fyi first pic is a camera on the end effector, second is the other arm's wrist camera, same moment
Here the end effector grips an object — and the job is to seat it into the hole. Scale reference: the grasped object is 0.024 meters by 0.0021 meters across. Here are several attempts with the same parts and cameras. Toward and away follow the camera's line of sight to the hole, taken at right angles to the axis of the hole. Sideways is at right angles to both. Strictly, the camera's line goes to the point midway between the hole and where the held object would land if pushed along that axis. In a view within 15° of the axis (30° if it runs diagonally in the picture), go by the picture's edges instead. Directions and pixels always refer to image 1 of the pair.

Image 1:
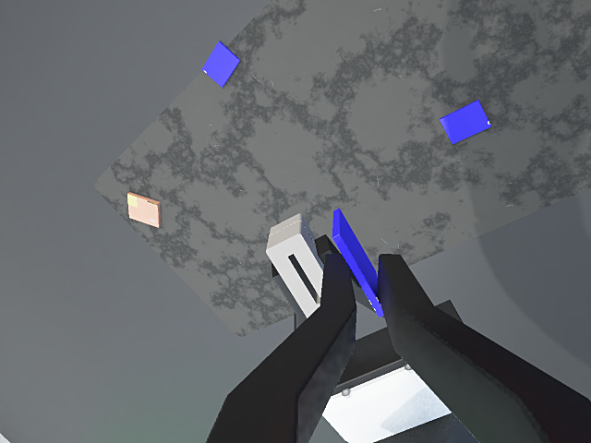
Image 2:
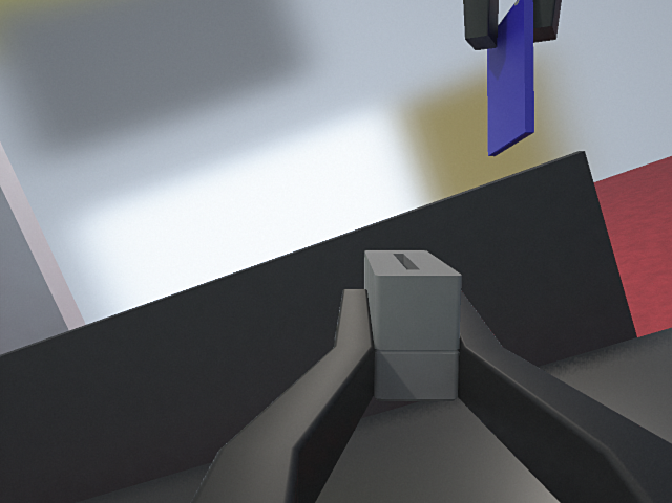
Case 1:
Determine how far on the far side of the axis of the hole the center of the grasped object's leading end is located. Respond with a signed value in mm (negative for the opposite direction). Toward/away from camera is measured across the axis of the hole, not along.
-26.1
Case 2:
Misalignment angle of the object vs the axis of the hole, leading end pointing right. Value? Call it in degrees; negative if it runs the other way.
+3
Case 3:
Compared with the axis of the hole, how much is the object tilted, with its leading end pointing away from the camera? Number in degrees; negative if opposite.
+8
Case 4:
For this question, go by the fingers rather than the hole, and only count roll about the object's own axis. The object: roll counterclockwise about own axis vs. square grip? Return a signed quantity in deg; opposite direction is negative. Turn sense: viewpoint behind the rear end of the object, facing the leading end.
+30
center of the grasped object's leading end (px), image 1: (354, 241)
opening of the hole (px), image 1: (305, 279)
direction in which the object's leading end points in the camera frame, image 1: [0.10, -0.23, 0.97]

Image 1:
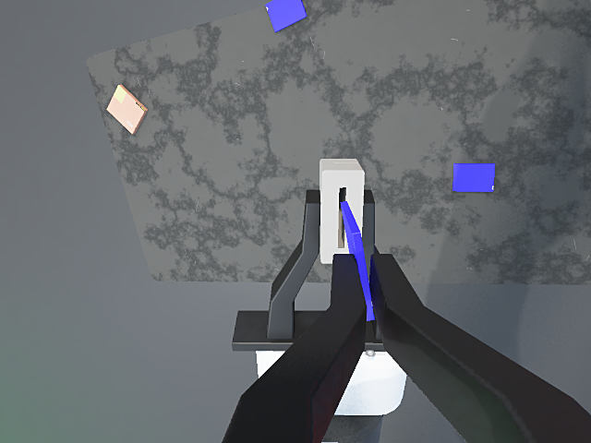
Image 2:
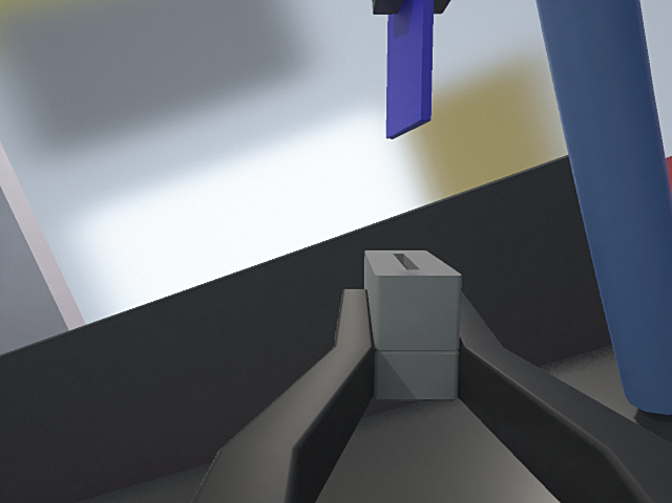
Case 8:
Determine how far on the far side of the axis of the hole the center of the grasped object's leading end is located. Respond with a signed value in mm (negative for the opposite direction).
-2.9
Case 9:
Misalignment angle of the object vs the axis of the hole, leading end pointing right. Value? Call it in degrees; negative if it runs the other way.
-1
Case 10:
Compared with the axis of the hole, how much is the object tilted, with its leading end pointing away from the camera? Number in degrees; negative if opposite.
+2
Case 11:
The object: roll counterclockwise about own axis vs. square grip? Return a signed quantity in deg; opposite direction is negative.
+11
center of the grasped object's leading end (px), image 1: (349, 237)
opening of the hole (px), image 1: (341, 218)
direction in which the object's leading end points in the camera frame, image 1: [0.01, -0.28, 0.96]

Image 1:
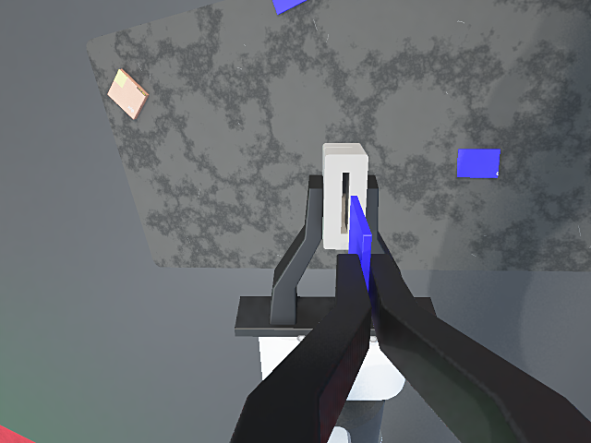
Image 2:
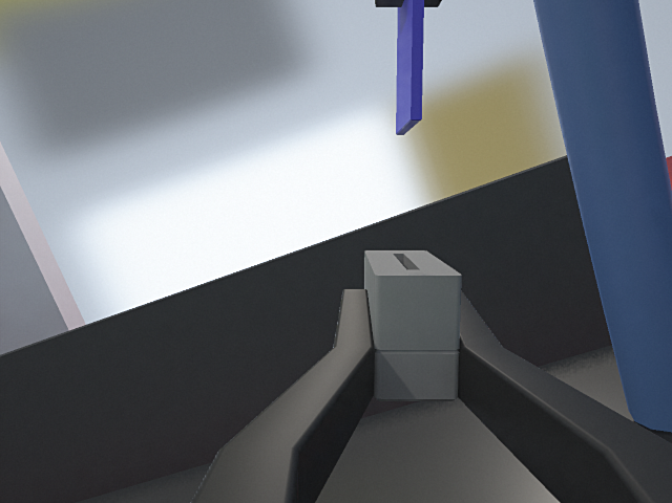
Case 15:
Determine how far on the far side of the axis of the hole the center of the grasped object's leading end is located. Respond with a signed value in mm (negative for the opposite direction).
0.0
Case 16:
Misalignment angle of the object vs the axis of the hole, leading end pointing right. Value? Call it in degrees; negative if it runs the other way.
0
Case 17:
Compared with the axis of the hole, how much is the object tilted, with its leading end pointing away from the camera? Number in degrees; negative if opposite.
0
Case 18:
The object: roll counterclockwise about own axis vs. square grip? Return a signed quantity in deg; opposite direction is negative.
0
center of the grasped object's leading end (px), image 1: (352, 231)
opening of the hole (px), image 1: (345, 203)
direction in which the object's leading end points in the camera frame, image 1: [0.03, -0.35, 0.94]

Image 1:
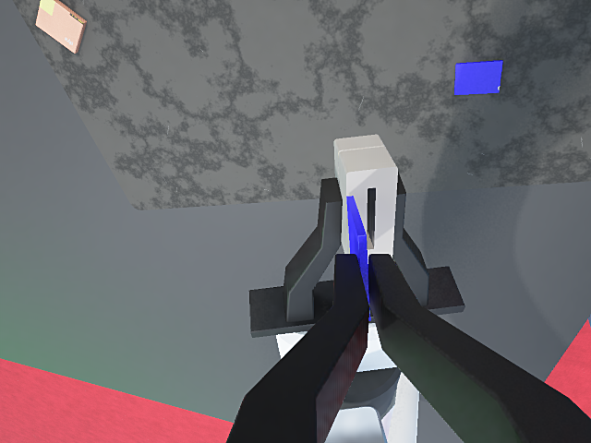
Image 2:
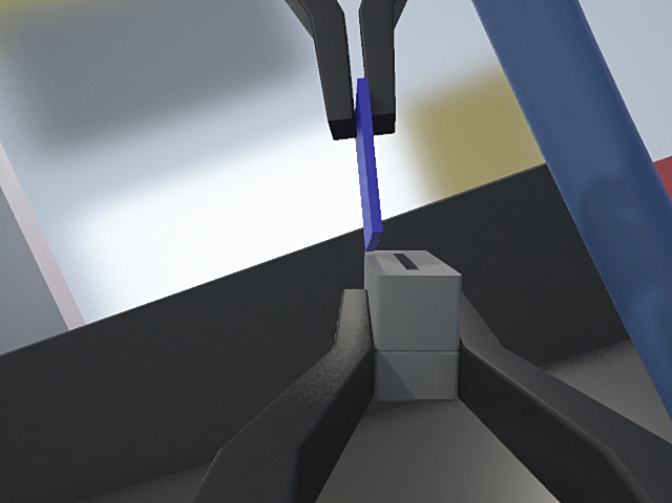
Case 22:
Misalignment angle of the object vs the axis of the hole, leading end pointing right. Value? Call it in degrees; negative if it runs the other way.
+1
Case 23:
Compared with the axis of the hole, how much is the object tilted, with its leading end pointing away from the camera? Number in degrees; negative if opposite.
+16
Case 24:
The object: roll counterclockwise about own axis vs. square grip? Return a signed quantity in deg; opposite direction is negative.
+5
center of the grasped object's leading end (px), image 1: (352, 231)
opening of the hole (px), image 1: (371, 220)
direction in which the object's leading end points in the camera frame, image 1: [0.03, -0.35, 0.94]

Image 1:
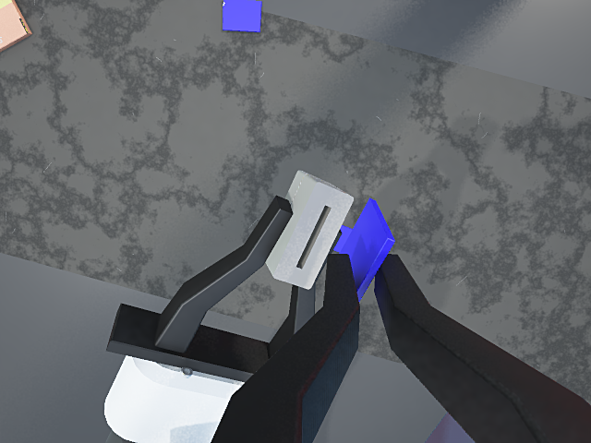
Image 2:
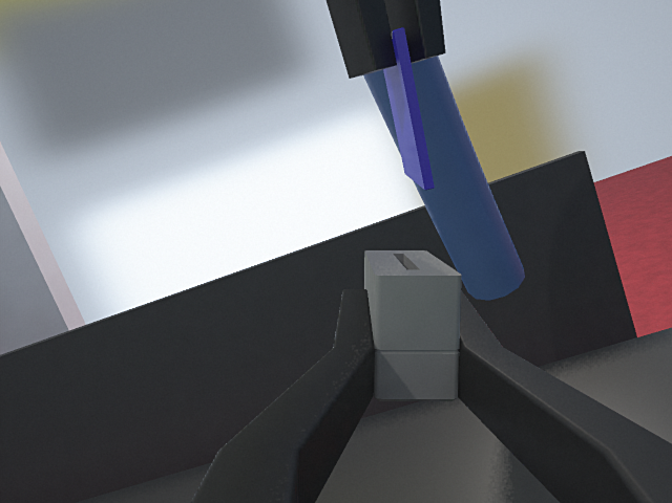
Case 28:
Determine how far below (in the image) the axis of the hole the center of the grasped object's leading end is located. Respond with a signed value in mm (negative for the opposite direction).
-7.2
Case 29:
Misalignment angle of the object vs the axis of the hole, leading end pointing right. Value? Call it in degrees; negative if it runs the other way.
+17
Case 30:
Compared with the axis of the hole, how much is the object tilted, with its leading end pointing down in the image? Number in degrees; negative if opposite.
-3
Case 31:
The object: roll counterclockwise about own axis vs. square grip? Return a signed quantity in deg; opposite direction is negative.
-25
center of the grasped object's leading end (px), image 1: (354, 231)
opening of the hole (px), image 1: (313, 237)
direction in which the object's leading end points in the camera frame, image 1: [0.03, -0.35, 0.94]
